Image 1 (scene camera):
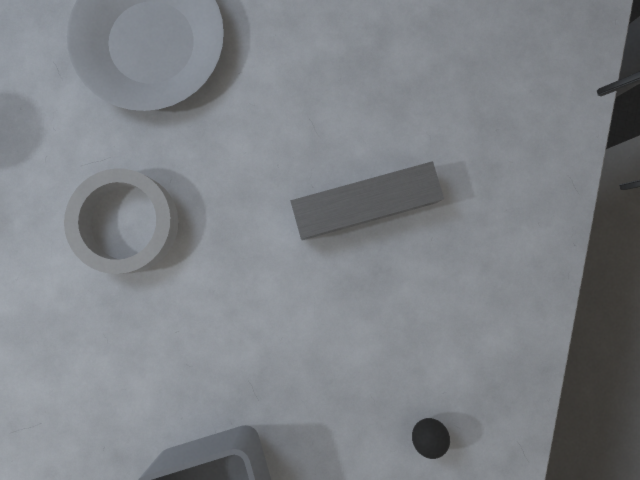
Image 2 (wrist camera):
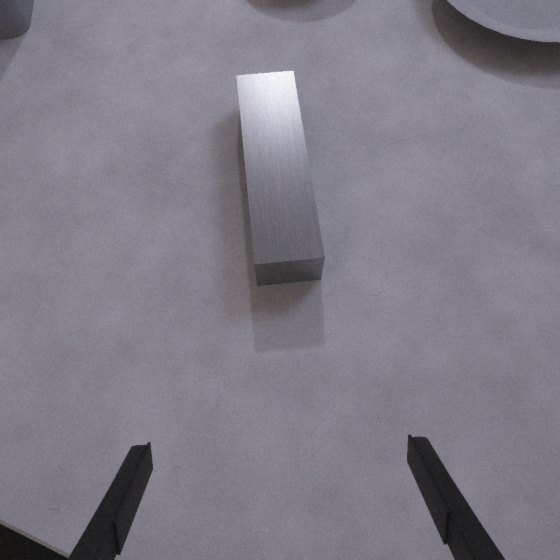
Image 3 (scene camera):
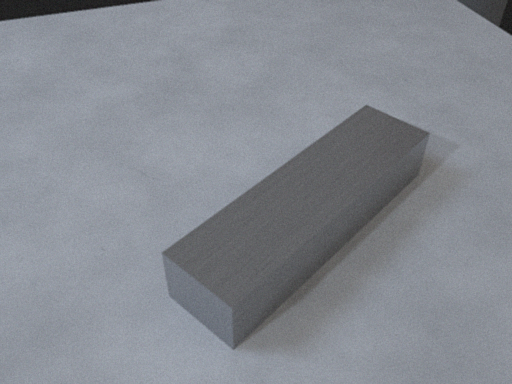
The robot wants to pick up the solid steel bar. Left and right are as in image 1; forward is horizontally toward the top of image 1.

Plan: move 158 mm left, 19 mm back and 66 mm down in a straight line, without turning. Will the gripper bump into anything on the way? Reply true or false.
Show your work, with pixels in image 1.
Path of the gripper's tip: (609, 139) to (389, 181)
Height above the table: 118 mm to 53 mm
Nothing is in the way.
Answer: false
